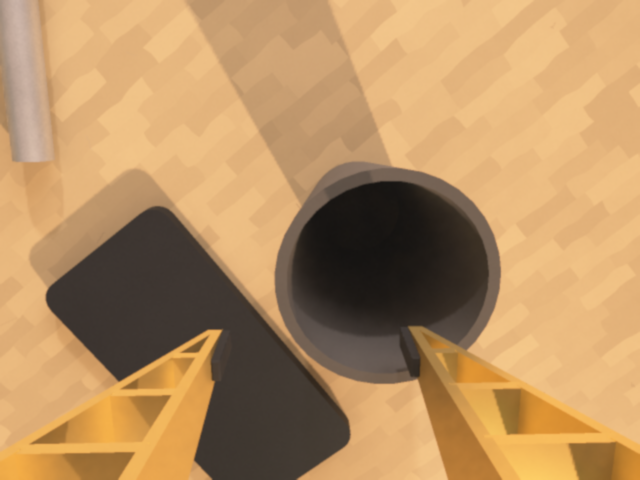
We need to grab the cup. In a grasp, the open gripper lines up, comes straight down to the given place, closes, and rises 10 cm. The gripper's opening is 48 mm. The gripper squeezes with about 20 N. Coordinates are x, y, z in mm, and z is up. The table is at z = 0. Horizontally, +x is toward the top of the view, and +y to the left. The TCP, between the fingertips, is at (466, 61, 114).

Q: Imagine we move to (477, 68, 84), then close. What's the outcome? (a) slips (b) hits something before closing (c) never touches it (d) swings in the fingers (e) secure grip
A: e

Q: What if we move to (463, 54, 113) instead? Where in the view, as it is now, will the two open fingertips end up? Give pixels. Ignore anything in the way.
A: (258, 345) and (424, 342)

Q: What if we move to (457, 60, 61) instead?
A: (255, 301) and (381, 299)
